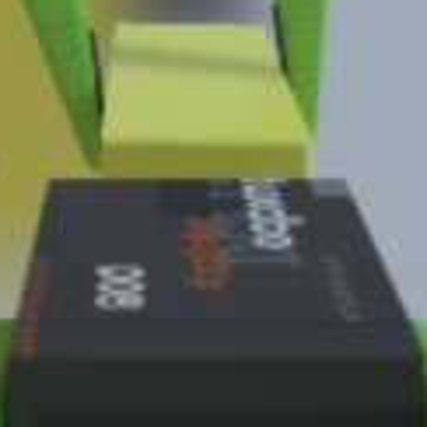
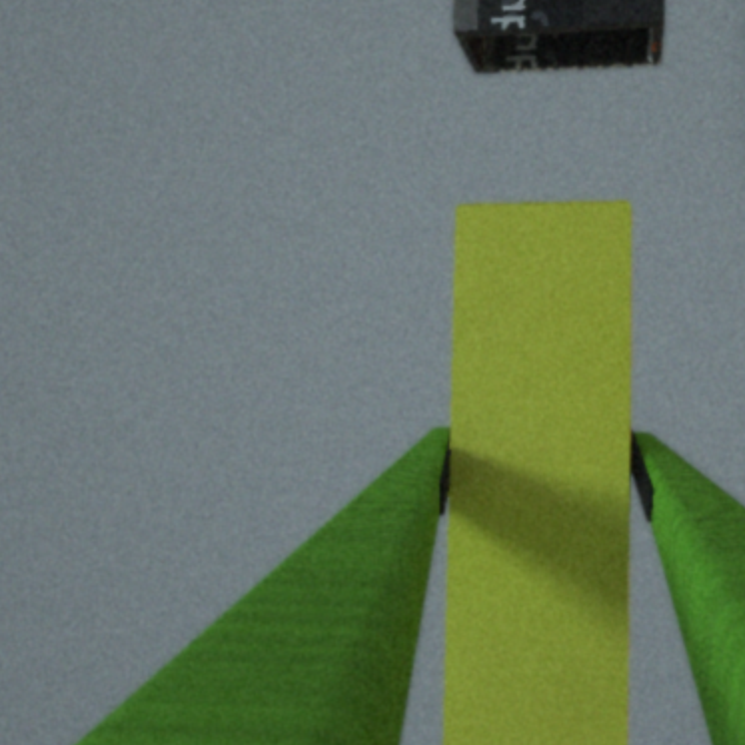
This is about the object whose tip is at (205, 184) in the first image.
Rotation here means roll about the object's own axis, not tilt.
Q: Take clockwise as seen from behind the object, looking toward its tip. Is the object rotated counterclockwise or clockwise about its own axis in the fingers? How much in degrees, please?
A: 9 deg counterclockwise

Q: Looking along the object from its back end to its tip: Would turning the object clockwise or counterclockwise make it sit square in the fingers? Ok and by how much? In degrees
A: 9 deg clockwise

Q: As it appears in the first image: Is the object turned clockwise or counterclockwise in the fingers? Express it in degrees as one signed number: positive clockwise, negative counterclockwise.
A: 9

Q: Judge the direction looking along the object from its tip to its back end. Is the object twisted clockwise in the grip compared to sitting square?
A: Yes
